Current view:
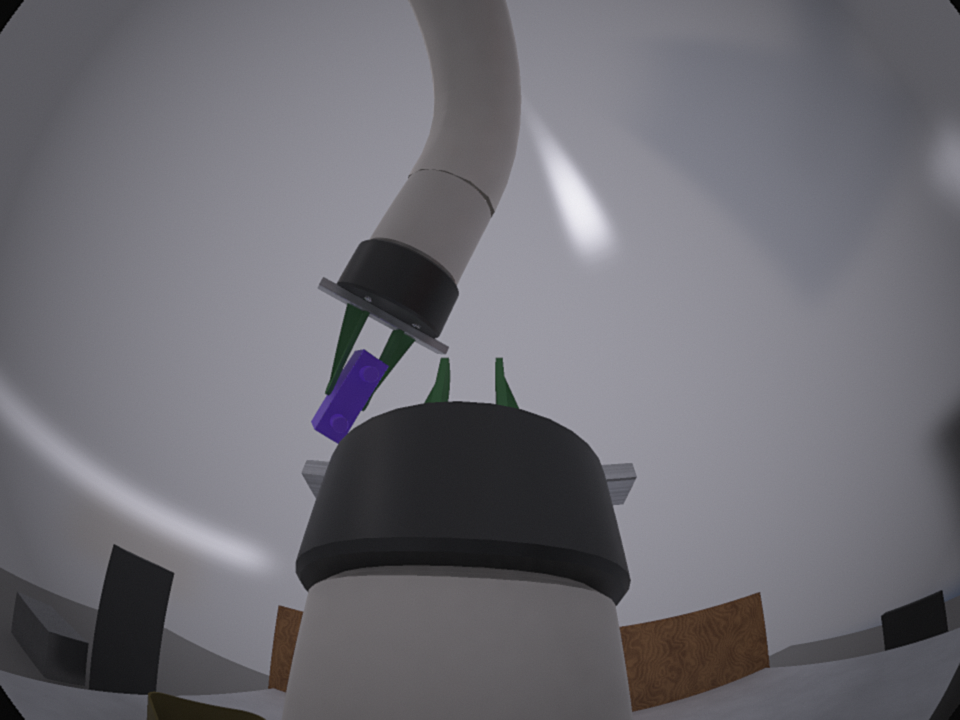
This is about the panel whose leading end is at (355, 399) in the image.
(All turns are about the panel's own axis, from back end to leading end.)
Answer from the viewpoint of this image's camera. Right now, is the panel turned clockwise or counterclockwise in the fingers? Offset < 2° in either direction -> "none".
Clockwise

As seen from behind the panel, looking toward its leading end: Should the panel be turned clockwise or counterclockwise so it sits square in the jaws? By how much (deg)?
Clockwise, 8°

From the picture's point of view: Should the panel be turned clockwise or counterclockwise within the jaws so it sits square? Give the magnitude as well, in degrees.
Counterclockwise, 8°

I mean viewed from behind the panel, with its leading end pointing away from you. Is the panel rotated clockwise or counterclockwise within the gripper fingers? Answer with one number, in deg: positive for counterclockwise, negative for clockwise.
8
